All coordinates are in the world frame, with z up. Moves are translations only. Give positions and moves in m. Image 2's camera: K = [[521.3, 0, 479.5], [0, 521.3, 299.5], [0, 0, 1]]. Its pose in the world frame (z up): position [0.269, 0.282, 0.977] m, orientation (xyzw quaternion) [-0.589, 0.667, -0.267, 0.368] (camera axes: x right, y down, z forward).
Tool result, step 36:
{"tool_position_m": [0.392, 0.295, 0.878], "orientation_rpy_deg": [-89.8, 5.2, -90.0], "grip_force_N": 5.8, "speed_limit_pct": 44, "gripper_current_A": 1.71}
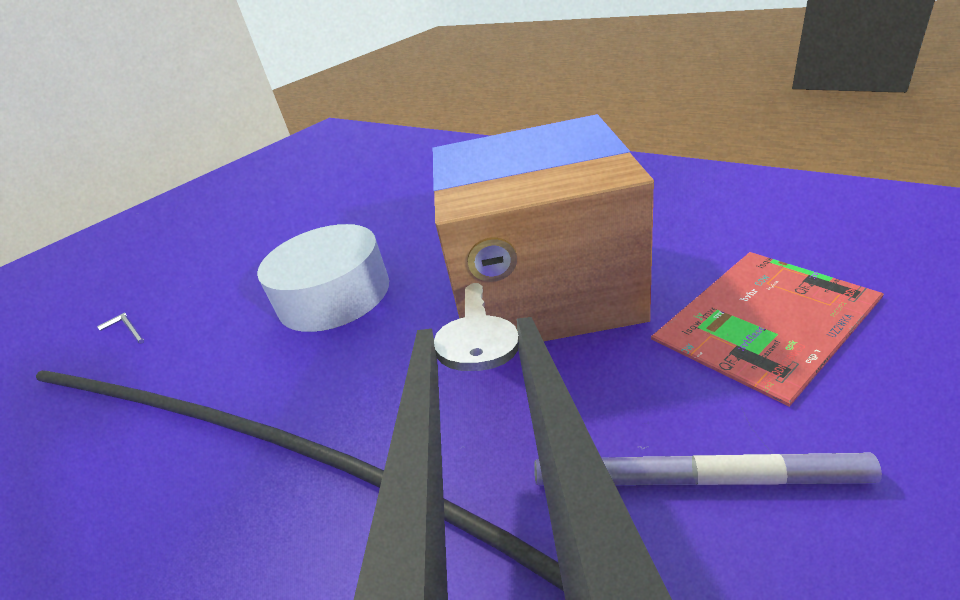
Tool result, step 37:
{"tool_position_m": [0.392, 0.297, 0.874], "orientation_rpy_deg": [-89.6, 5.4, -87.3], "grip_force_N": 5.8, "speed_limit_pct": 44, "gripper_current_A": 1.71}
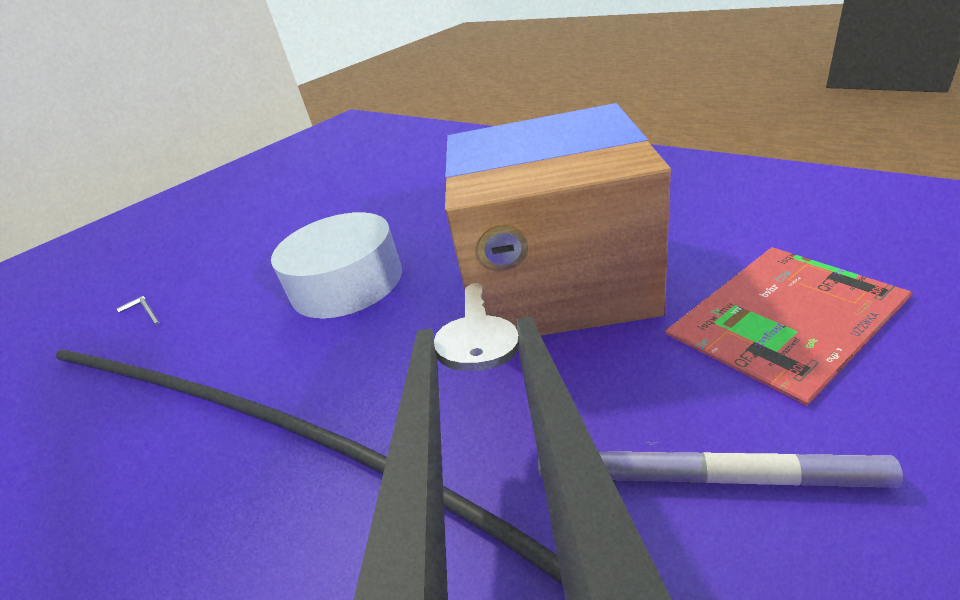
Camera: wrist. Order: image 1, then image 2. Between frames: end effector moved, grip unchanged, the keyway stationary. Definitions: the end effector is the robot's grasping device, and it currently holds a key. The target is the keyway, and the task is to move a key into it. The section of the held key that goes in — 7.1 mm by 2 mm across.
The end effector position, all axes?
[0.392, 0.297, 0.874]
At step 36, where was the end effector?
[0.392, 0.295, 0.878]
